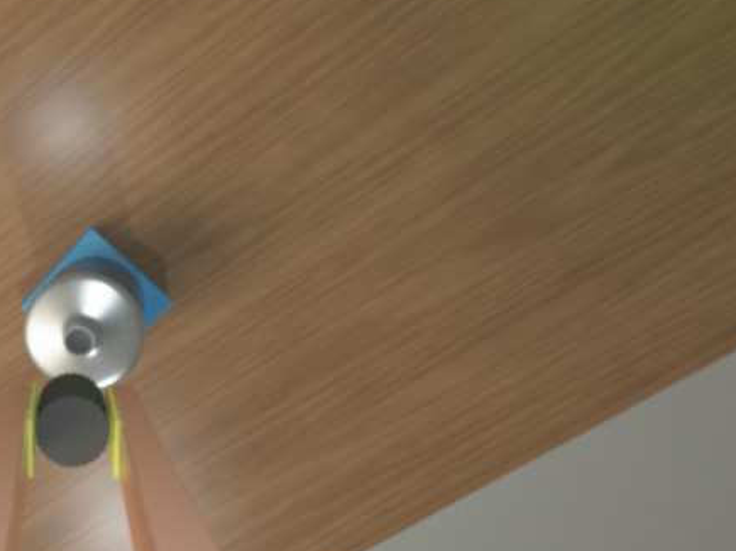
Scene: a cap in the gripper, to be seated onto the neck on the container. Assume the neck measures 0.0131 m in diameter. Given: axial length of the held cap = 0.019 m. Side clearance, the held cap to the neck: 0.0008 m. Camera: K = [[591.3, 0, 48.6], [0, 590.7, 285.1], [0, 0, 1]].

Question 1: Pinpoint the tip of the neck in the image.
(78, 341)
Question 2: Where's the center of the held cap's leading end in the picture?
(71, 404)
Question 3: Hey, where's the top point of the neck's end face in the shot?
(79, 325)
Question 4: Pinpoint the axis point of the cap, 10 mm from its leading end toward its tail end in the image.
(71, 418)
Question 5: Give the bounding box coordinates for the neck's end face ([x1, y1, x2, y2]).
[62, 325, 95, 357]
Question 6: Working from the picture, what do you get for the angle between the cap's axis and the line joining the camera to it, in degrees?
20°
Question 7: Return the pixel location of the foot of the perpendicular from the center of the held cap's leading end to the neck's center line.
(50, 405)
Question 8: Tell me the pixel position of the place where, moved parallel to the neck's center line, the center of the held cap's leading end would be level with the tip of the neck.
(93, 341)
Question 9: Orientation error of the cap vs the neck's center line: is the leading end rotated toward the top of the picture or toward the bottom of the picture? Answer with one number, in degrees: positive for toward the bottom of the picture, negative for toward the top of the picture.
0
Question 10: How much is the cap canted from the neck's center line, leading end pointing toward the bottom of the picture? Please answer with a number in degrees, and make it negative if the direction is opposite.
0
